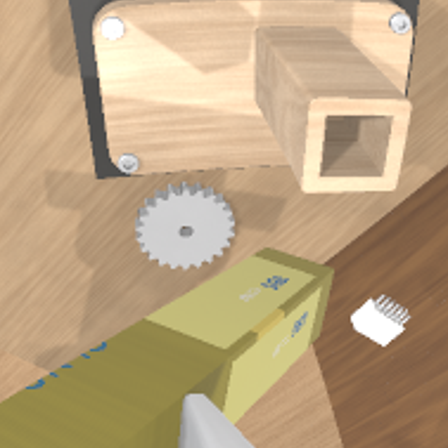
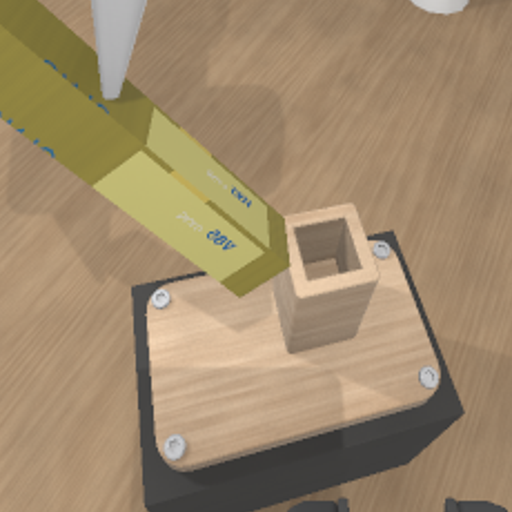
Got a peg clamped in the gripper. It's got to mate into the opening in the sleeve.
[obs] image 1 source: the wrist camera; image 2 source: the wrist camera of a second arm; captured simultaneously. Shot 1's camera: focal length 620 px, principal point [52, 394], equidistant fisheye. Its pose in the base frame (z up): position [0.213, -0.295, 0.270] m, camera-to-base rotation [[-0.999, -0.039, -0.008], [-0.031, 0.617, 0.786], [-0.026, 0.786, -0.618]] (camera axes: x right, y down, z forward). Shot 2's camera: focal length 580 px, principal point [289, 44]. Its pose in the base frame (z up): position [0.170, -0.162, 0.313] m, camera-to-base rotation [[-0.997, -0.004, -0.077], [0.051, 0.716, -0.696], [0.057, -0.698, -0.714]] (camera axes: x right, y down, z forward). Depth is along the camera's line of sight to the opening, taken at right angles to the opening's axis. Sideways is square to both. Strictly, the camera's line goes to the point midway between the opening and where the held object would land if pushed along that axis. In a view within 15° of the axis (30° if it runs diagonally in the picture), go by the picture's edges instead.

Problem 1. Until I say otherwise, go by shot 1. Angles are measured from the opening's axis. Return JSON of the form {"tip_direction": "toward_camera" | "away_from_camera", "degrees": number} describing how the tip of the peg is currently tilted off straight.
{"tip_direction": "away_from_camera", "degrees": 38.9}
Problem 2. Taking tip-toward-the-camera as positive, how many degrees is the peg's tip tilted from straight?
-38.9 degrees
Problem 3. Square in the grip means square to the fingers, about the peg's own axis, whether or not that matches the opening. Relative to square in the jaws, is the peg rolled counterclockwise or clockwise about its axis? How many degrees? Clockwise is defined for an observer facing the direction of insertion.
5.9 degrees clockwise
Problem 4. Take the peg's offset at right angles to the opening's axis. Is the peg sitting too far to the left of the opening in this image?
Yes
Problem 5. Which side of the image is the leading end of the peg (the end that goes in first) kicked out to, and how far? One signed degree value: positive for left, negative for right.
-20.2°
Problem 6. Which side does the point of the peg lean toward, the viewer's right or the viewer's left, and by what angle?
The viewer's right, 20.2°
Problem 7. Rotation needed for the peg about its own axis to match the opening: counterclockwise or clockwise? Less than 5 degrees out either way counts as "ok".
ok
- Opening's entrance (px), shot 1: [357, 148]
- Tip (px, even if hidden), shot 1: [295, 290]
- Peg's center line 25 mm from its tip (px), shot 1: [241, 333]
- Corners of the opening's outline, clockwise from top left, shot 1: [327, 116], [394, 117], [383, 177], [320, 178]
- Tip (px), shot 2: [265, 258]
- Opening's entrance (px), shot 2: [327, 246]
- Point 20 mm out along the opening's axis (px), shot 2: [335, 213]
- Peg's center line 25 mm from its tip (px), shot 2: [190, 197]
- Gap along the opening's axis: 31.7 mm
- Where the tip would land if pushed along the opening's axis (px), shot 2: [262, 309]
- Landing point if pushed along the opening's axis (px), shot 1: [260, 198]
